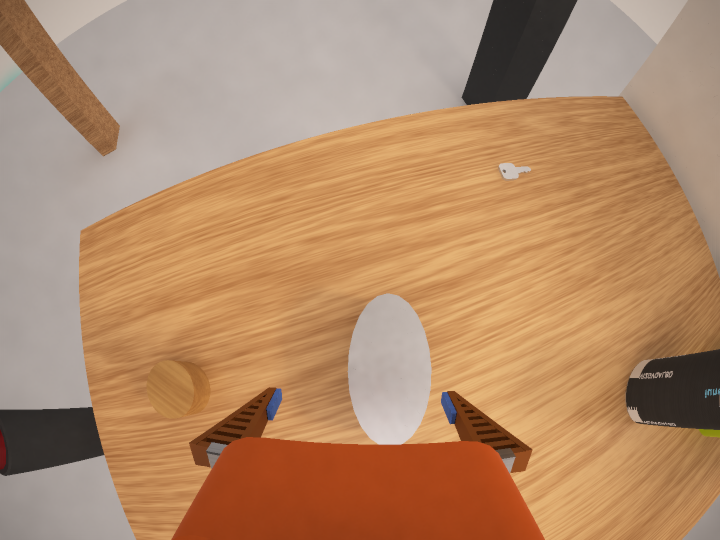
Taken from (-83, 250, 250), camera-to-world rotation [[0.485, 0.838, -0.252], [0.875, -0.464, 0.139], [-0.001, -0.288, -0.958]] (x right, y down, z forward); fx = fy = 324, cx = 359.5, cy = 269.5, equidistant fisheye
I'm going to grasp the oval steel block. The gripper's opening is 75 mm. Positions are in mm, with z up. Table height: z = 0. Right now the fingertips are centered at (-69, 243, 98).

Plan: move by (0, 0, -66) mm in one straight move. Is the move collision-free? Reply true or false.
false

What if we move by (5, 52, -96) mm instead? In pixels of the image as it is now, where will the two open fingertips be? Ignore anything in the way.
(374, 357) and (468, 355)

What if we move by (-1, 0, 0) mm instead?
(281, 391) and (440, 395)

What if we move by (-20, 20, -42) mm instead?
(312, 343) and (435, 345)

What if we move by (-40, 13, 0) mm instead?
(269, 307) and (423, 311)

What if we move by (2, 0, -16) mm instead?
(290, 394) and (435, 397)

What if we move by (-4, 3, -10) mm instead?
(287, 383) and (437, 386)

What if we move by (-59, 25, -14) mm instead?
(280, 272) and (418, 275)

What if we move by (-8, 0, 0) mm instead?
(273, 377) and (432, 382)
